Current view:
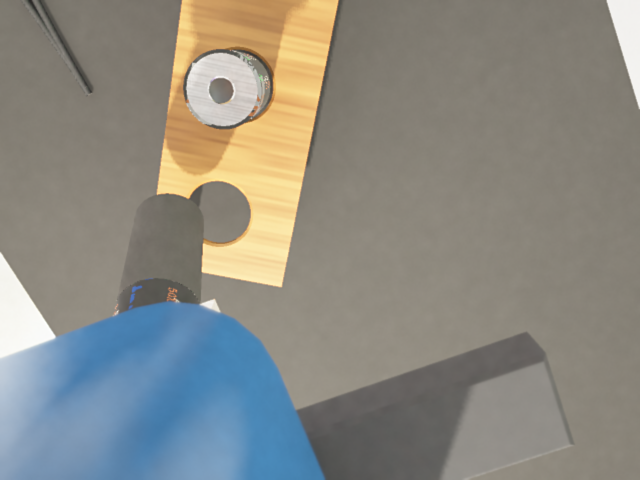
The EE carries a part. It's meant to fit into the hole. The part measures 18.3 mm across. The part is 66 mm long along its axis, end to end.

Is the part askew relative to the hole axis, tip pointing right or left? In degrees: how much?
left, 7 degrees

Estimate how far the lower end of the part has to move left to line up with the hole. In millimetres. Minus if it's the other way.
-10.0

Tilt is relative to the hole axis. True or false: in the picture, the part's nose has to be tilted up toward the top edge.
False

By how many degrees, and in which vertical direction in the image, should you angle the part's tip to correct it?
20° down

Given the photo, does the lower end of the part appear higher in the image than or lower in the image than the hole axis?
higher

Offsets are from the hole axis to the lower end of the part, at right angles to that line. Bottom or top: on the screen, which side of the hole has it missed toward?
top

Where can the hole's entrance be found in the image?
(218, 213)

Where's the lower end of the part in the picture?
(169, 221)

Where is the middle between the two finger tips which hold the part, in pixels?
(157, 332)

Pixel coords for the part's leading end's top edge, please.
(166, 192)

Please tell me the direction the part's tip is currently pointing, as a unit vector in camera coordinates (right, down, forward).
[-0.13, -0.59, 0.80]

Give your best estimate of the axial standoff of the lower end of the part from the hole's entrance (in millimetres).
18.8 mm

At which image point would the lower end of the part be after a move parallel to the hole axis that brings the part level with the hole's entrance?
(184, 205)
